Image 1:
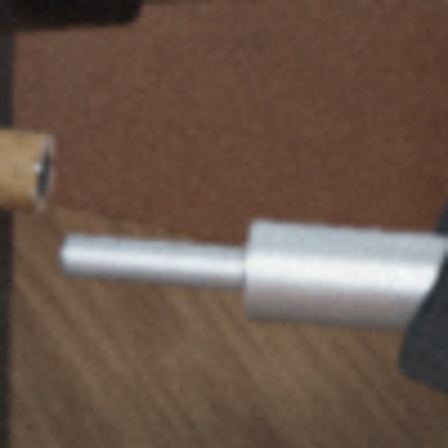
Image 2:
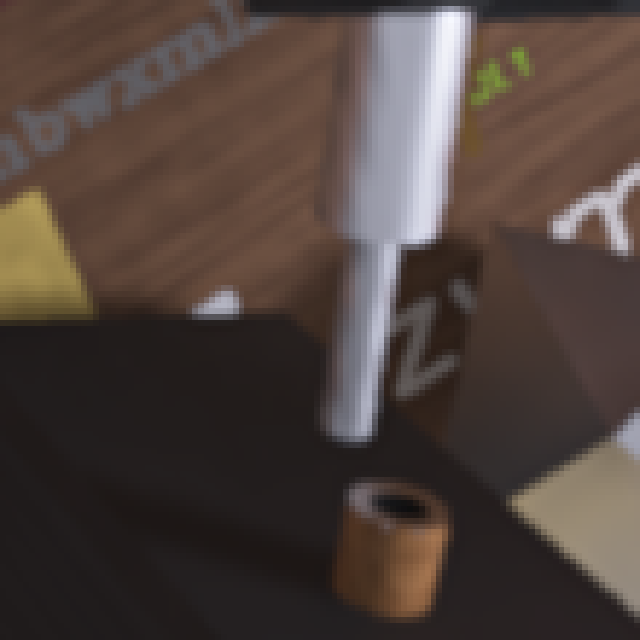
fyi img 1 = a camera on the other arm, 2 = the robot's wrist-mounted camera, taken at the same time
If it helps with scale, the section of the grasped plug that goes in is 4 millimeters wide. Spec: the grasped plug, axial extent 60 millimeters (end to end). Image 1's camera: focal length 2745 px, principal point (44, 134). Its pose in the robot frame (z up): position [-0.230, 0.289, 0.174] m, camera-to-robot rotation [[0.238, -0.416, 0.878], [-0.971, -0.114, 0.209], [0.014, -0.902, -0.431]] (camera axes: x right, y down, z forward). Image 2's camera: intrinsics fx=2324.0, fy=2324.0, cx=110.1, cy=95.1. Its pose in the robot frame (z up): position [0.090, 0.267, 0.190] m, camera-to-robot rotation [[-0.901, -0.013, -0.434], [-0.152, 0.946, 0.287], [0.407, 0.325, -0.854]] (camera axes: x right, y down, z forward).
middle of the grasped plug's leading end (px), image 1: (62, 255)
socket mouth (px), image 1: (44, 174)
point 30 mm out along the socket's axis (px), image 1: (362, 212)
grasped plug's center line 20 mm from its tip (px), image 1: (272, 273)
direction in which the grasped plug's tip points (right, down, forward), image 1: [-0.98, -0.08, 0.16]
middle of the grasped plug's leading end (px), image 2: (343, 433)
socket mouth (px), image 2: (399, 506)
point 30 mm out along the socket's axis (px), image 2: (478, 128)
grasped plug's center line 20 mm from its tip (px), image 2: (380, 195)
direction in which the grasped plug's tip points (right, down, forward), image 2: [-0.10, 0.94, 0.33]
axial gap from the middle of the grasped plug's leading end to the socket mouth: 1.8 mm
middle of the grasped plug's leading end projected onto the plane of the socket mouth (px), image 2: (339, 454)
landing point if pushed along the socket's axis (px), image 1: (43, 253)

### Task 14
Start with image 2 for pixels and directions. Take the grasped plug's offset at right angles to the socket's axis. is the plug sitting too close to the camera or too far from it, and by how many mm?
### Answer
too far from the camera, 6.8 mm

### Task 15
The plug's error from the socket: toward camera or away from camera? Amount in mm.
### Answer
Away from camera, 6.8 mm.

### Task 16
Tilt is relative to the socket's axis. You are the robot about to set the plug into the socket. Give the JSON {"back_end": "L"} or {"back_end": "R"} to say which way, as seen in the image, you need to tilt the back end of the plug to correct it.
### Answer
{"back_end": "R"}

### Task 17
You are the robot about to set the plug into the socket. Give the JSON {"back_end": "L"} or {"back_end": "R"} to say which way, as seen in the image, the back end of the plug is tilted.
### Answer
{"back_end": "L"}

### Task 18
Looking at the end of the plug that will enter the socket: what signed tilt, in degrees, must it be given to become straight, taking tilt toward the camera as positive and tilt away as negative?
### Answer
3°

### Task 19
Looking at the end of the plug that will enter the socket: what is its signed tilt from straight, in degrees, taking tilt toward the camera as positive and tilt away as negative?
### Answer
-3°
